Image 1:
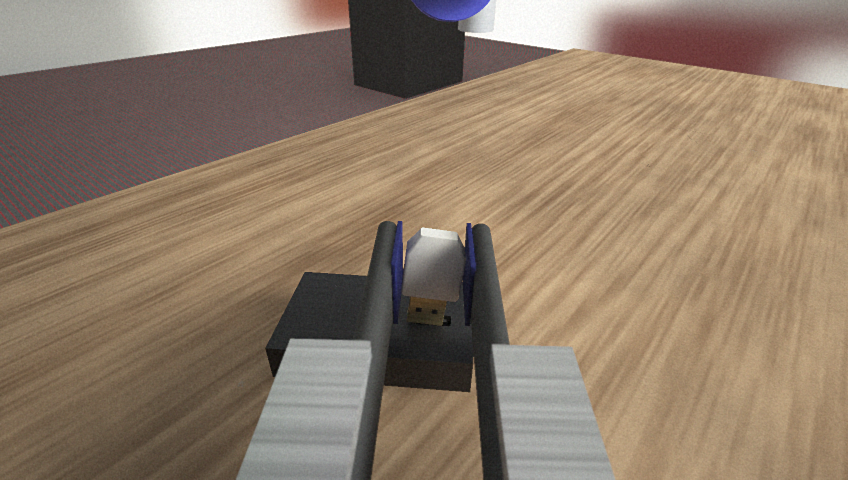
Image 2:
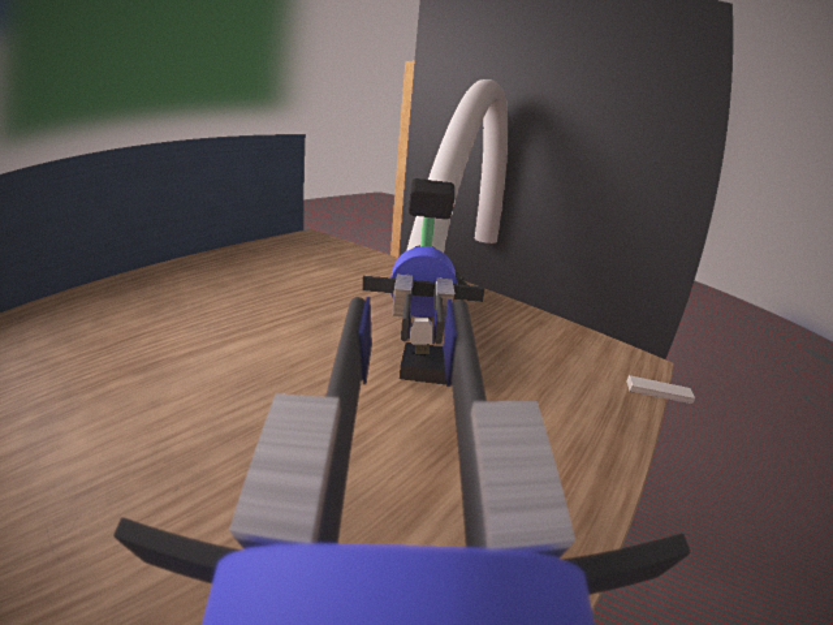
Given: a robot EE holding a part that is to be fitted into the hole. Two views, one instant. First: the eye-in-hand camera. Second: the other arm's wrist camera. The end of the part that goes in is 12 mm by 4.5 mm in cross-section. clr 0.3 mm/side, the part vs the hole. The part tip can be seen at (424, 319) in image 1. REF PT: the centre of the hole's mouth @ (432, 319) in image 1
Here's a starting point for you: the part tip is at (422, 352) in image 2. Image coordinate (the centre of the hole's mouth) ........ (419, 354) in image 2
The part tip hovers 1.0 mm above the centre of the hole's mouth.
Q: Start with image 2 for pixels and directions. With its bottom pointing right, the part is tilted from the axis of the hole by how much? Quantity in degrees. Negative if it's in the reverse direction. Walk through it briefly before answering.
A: Bottom at (422, 352)
30 mm back along its center line: (421, 323)
If it were straight, that would be at (426, 322)
The difference has a component of 4.3 px left
At about 1.21 px/mm, that's 4.3 / 1.21 = 3.6 mm
Its top leans asin(3.6 / 30) = 7° that way, so its bottom points right
Answer: 7
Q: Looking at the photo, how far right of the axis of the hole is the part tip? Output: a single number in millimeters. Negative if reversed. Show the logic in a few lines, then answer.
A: Bottom at (422, 352), hole at (419, 354)
Gap along the axis ≈ 1.0 mm
Pushed straight in, it lands at (422, 353)
Its miss has a component of 3.1 px right
Scale that way ≈ 1.15 px/mm
Offset = 3.1 / 1.15 = 2.7 mm
Answer: 2.7
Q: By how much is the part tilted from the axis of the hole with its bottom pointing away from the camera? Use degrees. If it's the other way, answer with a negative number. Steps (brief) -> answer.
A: If it were straight, the part would be seen about 59° from end-on
It's seen about 54° from end-on
Its top leans 59 - 54 = 5° towards the camera, so its bottom points away from the camera
Answer: 5
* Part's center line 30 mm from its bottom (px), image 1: (437, 243)
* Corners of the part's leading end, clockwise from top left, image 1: (407, 313), (441, 317), (442, 326), (406, 322)
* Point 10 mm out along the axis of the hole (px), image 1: (433, 297)
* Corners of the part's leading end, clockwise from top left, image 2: (415, 351), (429, 351), (429, 354), (415, 354)
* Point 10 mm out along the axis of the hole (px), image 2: (420, 344)
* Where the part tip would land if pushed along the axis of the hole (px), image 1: (424, 322)
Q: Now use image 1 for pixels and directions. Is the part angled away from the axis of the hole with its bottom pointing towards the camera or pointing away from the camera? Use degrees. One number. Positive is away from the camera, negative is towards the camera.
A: -5
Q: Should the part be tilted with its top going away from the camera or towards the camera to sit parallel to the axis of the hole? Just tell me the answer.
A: Towards
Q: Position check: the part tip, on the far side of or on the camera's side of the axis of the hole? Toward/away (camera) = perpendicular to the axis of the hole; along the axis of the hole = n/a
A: Camera's side
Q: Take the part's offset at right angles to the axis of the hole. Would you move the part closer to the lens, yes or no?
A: No
